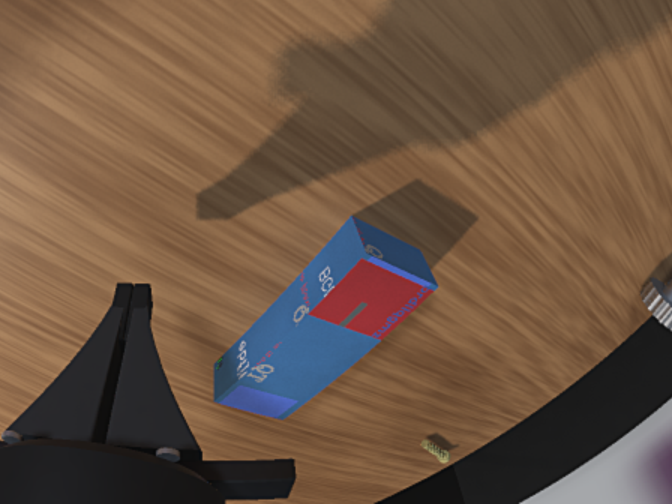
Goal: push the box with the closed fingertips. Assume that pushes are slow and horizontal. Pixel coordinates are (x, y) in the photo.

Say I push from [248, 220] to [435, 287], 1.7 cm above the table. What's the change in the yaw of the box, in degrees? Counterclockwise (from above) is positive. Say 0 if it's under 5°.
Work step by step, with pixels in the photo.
In the photo, it goes mostly right.
The center of mass is at [314, 334]. Projected to the push's height, it's at [316, 345].
The push's line passes above the center of mass.
Pushing right, above the center of mass, turns it clockwise.
Answer: -38
